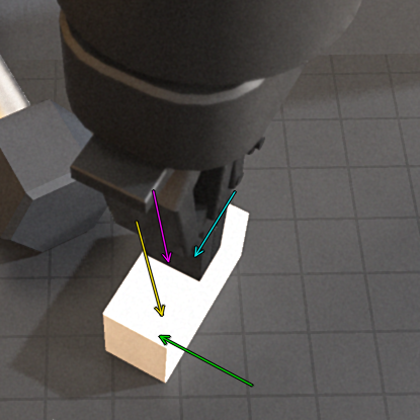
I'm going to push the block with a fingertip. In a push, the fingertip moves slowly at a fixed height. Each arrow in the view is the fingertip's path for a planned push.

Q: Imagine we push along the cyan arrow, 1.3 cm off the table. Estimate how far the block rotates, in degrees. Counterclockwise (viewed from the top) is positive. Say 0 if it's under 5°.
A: 0
